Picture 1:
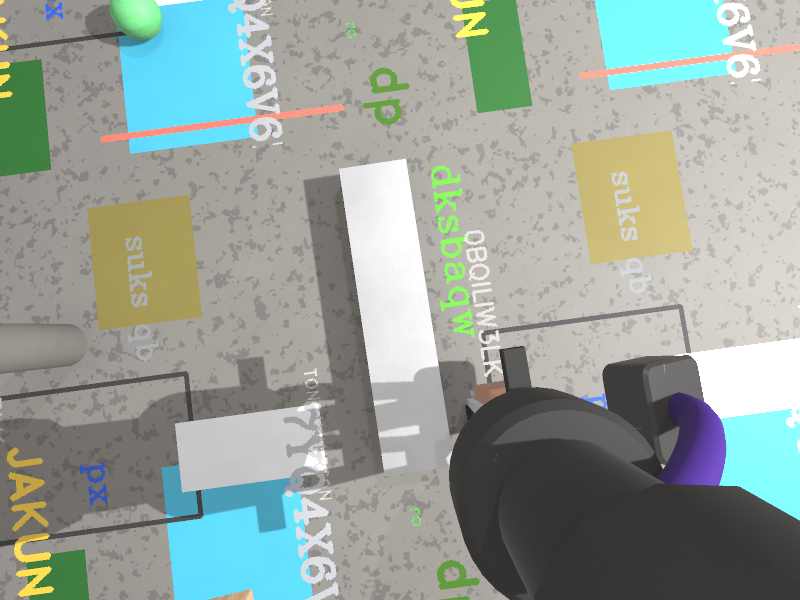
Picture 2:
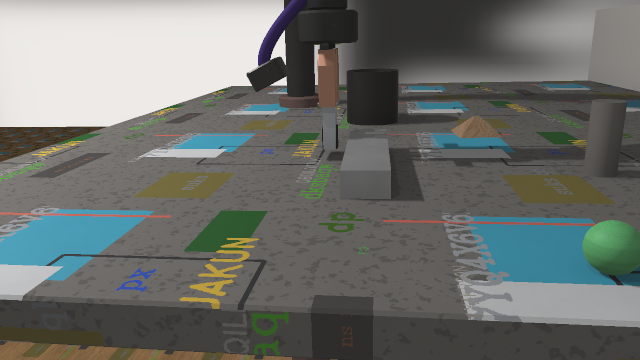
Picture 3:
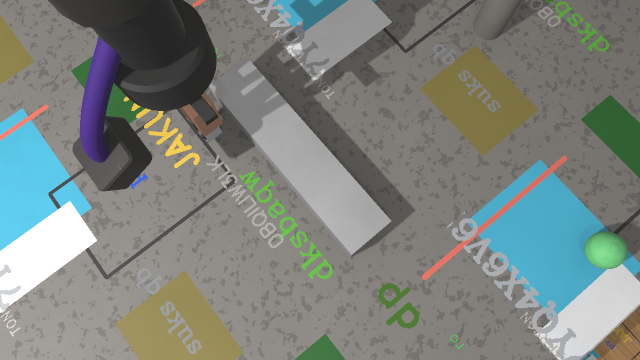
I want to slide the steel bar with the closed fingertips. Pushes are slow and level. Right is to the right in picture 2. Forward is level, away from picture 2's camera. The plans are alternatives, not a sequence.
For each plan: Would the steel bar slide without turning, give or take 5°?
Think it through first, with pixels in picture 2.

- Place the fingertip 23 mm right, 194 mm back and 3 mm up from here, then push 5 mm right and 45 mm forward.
Center of mass: (367, 157)
Path: (364, 195) to (365, 180)
The line of the push goes through the center of mass.
That leaves almost no lever to turn it.
Answer: Yes

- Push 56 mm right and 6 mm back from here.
Center of mass: (367, 157)
Path: (330, 147) to (378, 147)
Looking along the push, its line passes 71 mm left of the center of mass.
Pushing on the left turns it clockwise.
Answer: No

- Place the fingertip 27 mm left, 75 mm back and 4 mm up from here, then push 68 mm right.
Center of mass: (367, 157)
Path: (305, 160) to (371, 158)
The line of the push goes through the center of mass.
That leaves almost no lever to turn it.
Answer: Yes

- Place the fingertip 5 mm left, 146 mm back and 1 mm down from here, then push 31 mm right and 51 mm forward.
Center of mass: (367, 157)
Path: (328, 184) to (358, 168)
Looking along the push, its line passes 1 mm right of the center of mass.
The fingertip meets that side 65° from head-on, so it slides along it, and the force ends up right of the center of mass.
That turns it counterclockwise.
Answer: No

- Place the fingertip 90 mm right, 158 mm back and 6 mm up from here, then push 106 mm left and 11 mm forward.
Center of mass: (367, 157)
Path: (439, 177) to (315, 176)
Looking along the push, its line passes 76 mm left of the center of mass.
Pushing on the left turns it clockwise.
Answer: No

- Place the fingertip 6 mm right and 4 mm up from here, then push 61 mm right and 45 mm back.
Center of mass: (367, 157)
Path: (335, 144) to (394, 151)
Looking along the push, its line passes 44 mm left of the center of mass.
Pushing on the left turns it clockwise.
Answer: No
